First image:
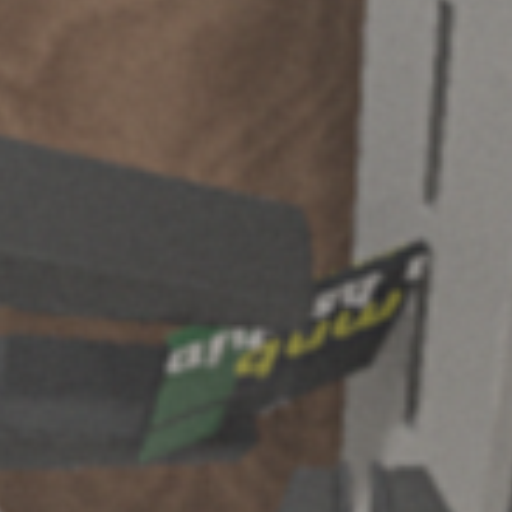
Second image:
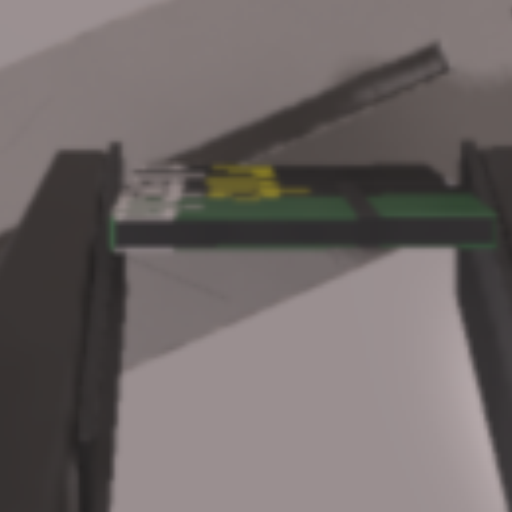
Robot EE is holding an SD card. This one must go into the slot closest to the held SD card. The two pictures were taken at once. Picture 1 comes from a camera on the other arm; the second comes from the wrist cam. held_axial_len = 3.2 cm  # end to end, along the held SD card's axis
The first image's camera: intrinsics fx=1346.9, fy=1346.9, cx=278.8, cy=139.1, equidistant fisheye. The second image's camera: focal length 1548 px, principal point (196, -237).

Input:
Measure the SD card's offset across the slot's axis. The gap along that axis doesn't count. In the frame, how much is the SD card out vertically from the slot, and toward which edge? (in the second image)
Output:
5 mm, toward the bottom edge
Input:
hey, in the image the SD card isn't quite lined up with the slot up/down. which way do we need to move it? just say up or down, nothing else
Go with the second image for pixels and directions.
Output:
up
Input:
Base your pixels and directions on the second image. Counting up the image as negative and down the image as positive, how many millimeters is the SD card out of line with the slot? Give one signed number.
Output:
+5 mm
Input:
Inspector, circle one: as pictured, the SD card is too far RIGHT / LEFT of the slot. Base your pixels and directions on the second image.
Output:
Left
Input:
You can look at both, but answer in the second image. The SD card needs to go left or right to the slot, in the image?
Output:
Right
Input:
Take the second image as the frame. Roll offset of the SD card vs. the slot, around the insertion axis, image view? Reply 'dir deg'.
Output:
cw 23
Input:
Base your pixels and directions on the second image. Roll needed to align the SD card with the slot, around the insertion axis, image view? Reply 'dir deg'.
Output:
ccw 23
